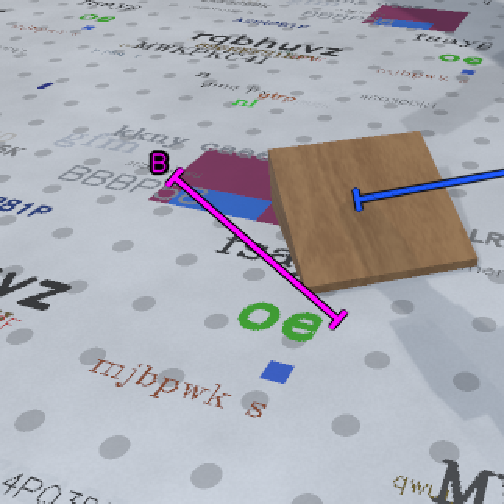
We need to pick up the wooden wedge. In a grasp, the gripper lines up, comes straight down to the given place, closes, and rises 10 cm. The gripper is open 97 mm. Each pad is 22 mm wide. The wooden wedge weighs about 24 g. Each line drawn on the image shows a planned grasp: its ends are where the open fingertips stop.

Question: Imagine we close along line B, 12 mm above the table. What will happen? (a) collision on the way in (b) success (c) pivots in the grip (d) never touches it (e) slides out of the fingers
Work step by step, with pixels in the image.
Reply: Open fingertips: (174, 177) and (338, 319)
Way in: clear.
Between the pads: nothing. They close 6 mm short of it.
Answer: d
